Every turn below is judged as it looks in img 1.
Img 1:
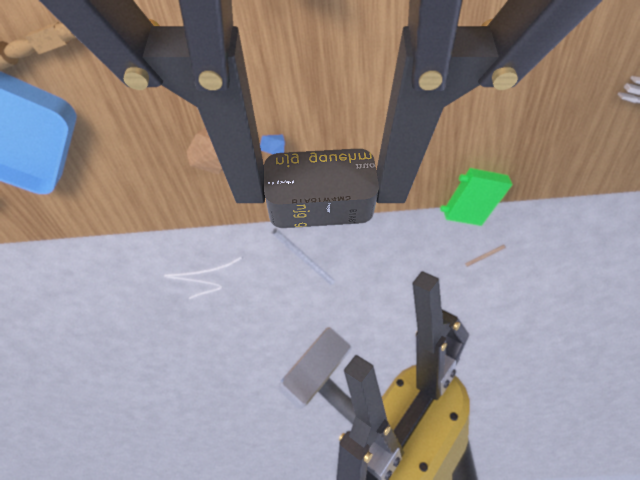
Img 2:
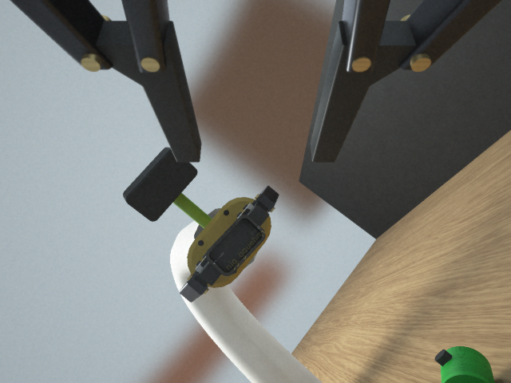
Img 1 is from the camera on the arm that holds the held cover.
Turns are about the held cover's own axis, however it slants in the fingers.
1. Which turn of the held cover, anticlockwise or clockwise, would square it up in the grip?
clockwise
